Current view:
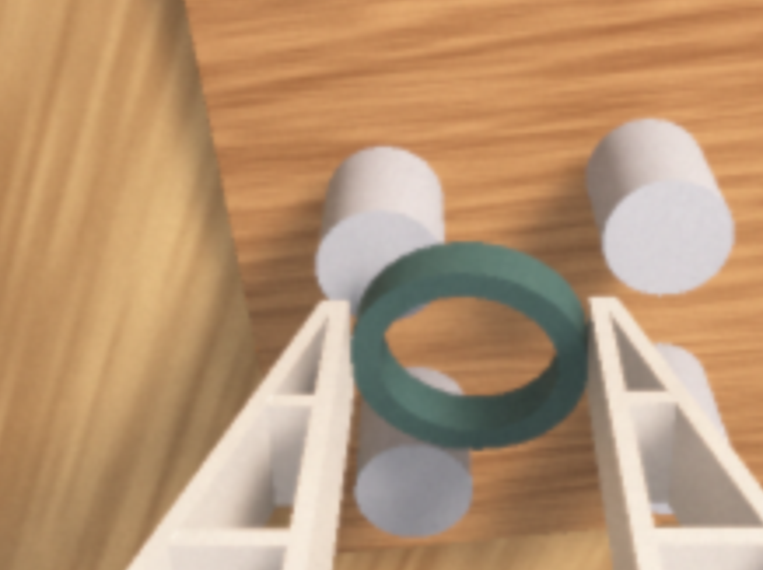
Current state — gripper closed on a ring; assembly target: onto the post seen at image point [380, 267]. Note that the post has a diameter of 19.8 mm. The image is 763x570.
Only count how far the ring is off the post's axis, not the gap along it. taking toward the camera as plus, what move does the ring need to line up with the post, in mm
+10 mm

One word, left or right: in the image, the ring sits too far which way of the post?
right

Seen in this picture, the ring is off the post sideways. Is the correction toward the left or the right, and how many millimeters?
Toward the left, 14 mm

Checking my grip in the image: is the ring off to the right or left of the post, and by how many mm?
Right, 14 mm

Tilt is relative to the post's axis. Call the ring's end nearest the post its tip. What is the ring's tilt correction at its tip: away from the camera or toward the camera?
The tip needs 9° away from the camera.

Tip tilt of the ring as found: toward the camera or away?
As found, the tip is tilted 9° toward the camera.

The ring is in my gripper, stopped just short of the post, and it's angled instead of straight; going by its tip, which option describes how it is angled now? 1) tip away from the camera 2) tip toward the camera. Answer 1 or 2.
2

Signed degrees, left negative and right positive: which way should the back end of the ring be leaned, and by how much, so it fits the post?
+6°
